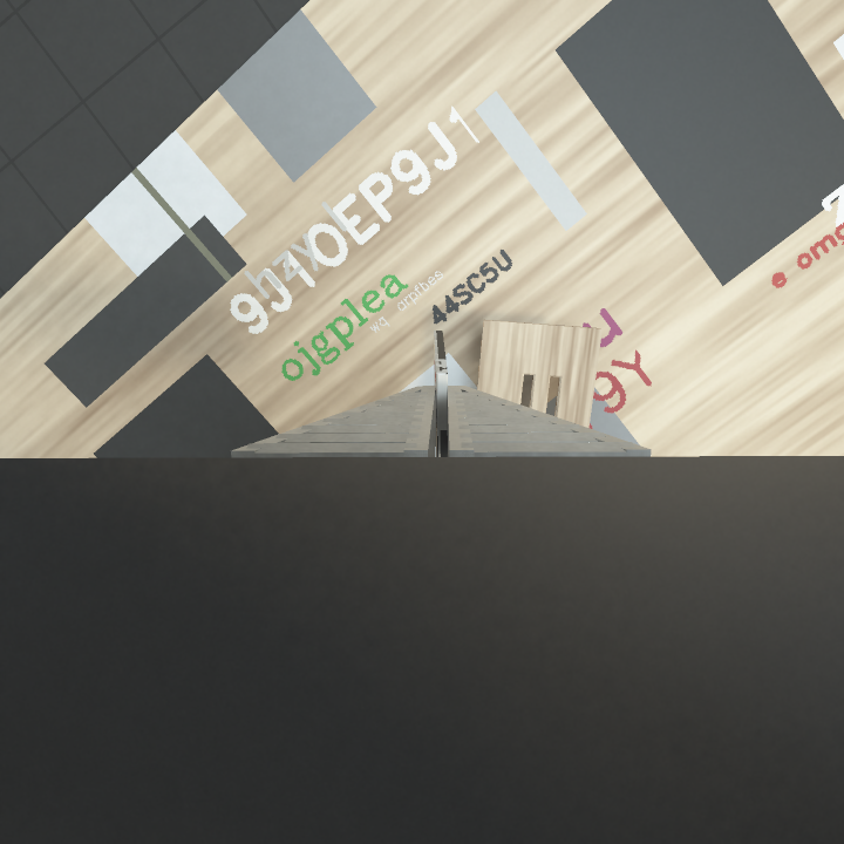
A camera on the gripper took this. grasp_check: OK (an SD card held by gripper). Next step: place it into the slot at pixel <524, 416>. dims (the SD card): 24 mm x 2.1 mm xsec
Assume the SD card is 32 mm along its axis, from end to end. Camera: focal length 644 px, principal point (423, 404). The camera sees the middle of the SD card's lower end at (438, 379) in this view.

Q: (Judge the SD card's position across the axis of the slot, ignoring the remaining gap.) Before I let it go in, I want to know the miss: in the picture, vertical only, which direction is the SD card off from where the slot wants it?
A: Up
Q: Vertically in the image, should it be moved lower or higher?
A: Lower
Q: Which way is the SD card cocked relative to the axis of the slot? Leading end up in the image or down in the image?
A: Up
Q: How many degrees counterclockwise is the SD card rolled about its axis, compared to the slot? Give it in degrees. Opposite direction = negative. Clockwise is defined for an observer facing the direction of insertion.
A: +5.0
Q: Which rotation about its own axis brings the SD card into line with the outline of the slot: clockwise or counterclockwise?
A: Clockwise
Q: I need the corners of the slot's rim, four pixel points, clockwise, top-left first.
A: (524, 374), (533, 375), (524, 456), (515, 456)
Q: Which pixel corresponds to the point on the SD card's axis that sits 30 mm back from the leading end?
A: (442, 428)
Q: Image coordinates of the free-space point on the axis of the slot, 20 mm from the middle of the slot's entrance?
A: (534, 435)
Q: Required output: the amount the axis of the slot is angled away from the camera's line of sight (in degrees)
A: 16.3°
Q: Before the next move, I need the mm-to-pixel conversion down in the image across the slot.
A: 3.3
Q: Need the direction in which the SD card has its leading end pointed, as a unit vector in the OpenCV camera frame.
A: [0.00, -0.36, 0.93]
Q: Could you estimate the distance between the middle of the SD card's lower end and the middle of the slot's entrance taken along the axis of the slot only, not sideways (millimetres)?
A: 30.9 mm
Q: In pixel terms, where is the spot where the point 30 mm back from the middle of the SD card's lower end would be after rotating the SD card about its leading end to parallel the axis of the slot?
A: (438, 408)
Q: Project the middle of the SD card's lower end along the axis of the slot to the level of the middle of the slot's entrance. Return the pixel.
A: (438, 358)
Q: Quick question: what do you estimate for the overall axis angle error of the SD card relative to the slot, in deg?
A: 7.9°
